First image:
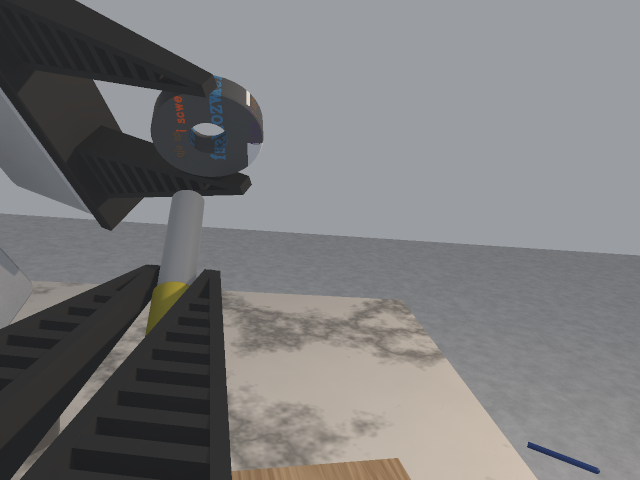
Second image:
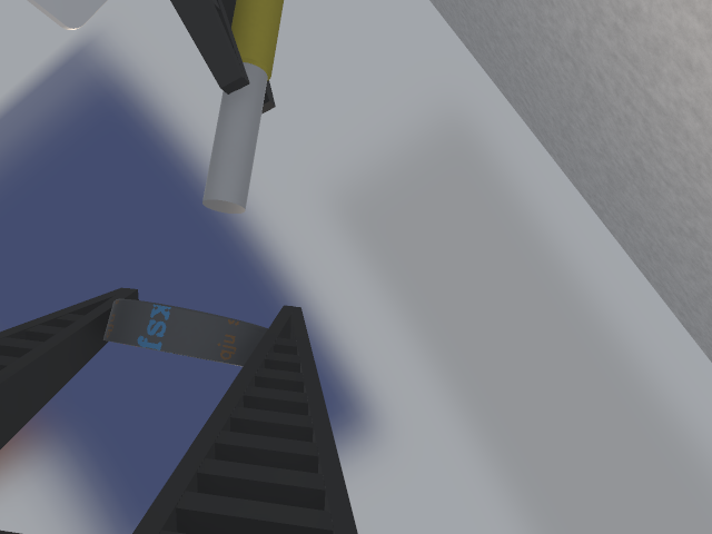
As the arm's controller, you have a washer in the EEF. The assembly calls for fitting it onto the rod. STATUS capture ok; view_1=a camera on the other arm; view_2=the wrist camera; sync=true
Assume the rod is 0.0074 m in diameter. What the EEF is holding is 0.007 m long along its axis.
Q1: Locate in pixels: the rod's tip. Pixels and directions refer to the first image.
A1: (188, 201)

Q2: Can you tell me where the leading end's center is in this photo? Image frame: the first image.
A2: (208, 138)

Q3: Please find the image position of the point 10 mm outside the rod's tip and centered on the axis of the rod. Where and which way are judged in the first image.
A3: (192, 172)

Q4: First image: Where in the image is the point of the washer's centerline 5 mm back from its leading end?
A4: (208, 125)

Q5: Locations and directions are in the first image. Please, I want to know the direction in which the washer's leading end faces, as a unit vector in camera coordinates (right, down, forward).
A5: [0.09, 0.79, -0.61]

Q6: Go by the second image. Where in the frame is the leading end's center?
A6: (198, 317)

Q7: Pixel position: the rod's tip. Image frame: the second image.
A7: (223, 206)

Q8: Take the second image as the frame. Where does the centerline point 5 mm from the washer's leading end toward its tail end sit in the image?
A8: (191, 345)

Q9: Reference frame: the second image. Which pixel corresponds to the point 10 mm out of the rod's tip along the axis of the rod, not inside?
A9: (214, 262)

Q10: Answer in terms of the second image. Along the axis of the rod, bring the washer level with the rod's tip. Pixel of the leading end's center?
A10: (216, 213)

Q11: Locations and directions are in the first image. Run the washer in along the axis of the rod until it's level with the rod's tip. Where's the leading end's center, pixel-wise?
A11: (202, 190)

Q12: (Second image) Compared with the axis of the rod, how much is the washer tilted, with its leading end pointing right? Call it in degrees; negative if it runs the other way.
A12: 3

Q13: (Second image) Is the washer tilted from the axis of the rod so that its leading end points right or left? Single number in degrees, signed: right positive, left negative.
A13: 3

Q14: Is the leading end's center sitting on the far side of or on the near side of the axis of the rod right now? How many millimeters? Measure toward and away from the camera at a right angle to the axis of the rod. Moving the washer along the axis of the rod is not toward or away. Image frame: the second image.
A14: Far side, 4.8 mm

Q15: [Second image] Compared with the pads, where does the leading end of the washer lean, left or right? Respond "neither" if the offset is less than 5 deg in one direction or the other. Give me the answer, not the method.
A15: neither
